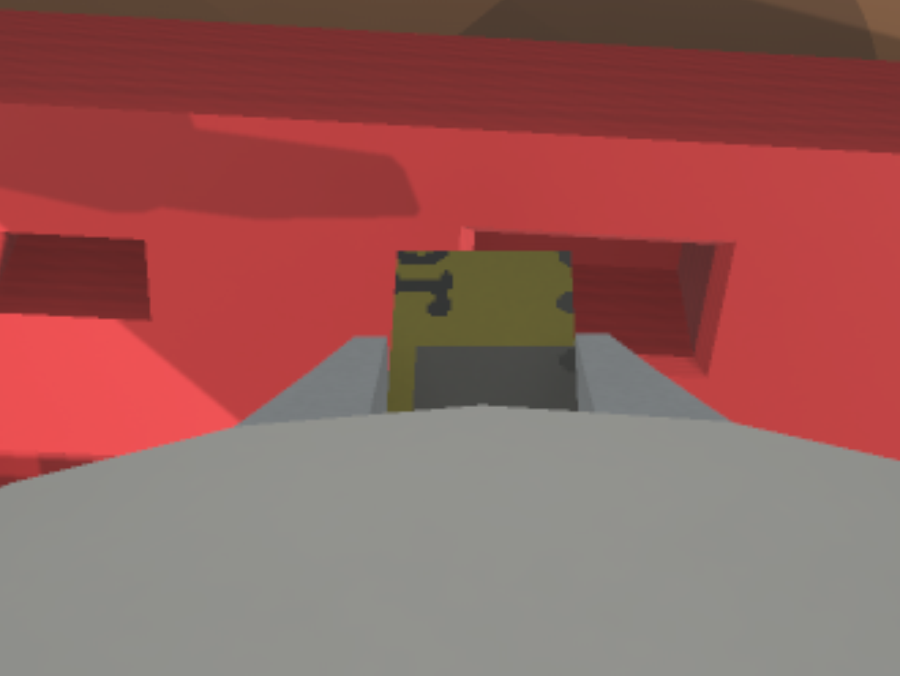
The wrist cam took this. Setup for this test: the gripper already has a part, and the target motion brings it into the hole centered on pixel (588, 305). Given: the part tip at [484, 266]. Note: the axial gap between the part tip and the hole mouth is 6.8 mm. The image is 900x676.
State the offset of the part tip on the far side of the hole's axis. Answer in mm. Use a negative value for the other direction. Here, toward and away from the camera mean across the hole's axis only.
-10

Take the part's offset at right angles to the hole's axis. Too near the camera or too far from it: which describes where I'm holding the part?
Too near the camera.

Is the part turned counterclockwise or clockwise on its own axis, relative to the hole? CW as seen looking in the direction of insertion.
counterclockwise

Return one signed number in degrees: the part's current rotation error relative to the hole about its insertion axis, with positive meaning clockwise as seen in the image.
-5

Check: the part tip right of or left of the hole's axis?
left

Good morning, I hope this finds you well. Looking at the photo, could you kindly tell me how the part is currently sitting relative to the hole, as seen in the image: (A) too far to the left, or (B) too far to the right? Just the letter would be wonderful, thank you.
A

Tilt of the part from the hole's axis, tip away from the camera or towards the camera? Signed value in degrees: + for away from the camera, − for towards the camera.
-10

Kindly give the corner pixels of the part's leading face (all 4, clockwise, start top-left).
[410, 250], [558, 250], [556, 282], [412, 282]

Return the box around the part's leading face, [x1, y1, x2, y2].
[410, 250, 558, 282]

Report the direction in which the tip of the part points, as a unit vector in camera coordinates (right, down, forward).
[0.03, -0.72, 0.69]

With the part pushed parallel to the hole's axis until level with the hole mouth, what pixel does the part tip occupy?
[483, 220]

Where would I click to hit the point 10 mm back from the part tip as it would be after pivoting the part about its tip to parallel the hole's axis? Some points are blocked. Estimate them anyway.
[485, 341]
